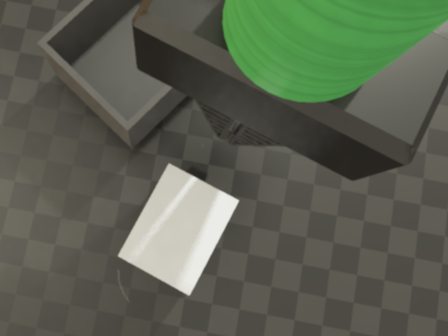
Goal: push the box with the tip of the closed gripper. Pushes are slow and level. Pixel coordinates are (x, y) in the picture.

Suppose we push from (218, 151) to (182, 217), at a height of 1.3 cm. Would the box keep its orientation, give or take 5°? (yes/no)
yes
